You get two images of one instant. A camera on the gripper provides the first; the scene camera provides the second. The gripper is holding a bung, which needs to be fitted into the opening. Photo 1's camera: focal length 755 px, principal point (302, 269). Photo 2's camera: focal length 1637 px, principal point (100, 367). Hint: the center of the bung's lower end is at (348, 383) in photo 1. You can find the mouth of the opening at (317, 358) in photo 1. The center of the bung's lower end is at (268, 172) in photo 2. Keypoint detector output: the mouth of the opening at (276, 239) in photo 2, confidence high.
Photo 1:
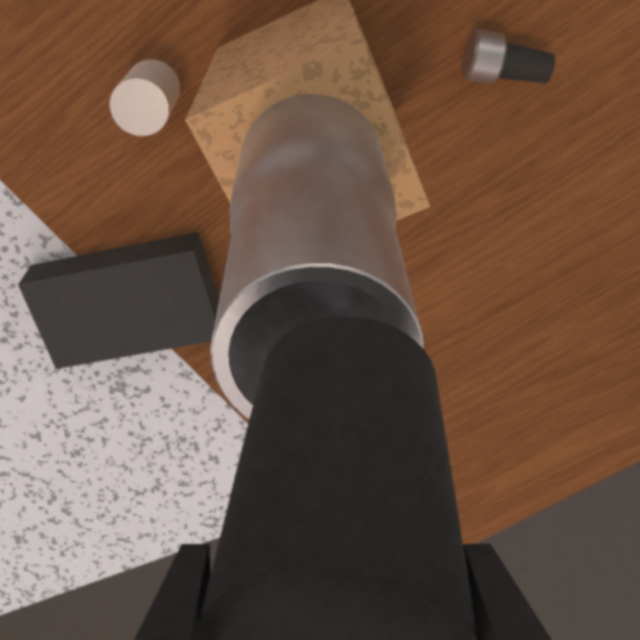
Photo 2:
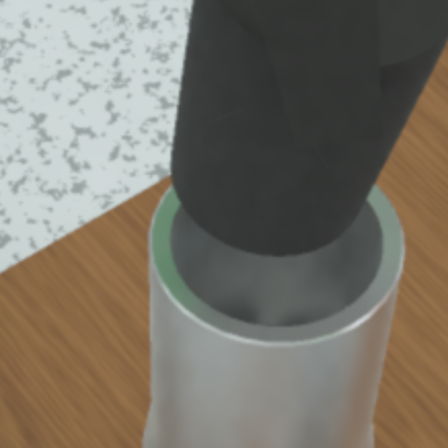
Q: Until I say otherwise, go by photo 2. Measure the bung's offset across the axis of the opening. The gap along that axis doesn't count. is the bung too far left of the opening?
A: yes
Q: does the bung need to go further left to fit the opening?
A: no
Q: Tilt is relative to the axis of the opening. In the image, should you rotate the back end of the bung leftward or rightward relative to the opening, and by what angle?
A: Leftward, 8°
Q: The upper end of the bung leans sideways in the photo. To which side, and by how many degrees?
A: Right, 8°
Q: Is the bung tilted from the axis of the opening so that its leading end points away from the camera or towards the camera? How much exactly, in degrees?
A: Away, 4 degrees
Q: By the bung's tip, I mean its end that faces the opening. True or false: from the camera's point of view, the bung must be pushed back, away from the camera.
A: False
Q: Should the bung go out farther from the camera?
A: No
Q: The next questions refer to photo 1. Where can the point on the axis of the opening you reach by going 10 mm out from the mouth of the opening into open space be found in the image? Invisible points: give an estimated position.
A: (318, 394)
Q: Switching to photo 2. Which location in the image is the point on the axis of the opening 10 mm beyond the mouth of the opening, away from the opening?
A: (280, 195)
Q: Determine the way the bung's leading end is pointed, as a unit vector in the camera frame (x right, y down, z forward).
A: [-0.09, 0.47, 0.88]
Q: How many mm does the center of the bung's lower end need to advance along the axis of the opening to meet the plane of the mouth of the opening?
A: 9.2 mm
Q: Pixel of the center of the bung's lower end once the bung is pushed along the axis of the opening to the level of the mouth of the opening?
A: (265, 213)
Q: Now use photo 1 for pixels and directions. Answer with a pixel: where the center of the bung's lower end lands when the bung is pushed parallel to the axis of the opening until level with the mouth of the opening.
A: (345, 351)
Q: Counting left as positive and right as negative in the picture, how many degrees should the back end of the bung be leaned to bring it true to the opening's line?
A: -5°
